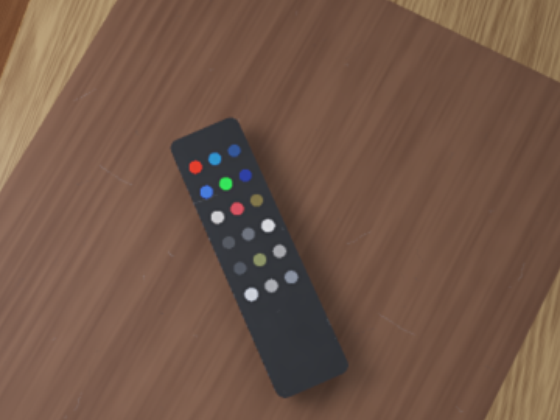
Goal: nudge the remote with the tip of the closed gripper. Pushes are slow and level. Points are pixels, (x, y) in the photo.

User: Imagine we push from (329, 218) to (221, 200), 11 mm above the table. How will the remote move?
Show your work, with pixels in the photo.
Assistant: In the photo, it goes mostly left.
The center of mass is at (257, 256).
The push's line passes above the center of mass.
Pushing left, above the center of mass, turns it counterclockwise.
Answer: It slides, and turns counterclockwise by about 25° (seen from above).
